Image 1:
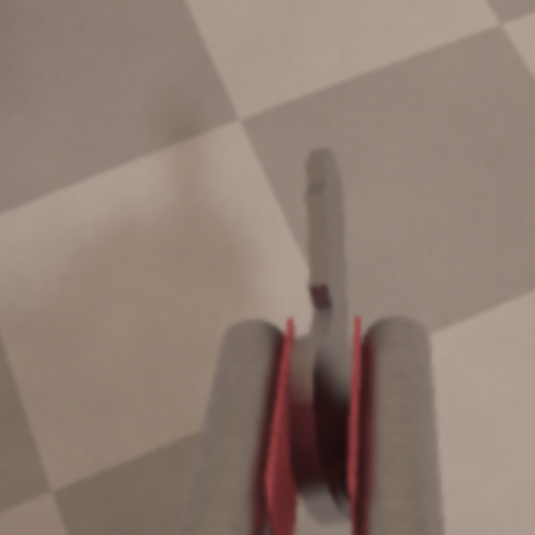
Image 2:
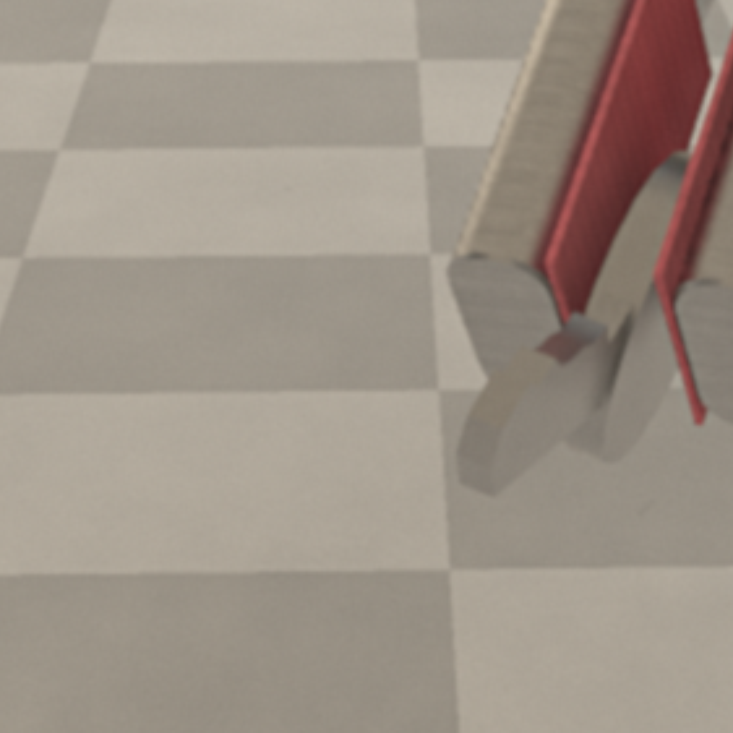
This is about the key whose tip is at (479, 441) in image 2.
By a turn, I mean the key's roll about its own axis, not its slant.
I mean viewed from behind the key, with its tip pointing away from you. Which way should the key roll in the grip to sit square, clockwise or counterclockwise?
Clockwise
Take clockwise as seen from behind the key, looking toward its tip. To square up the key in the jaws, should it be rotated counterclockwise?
No
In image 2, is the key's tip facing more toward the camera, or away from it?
Toward
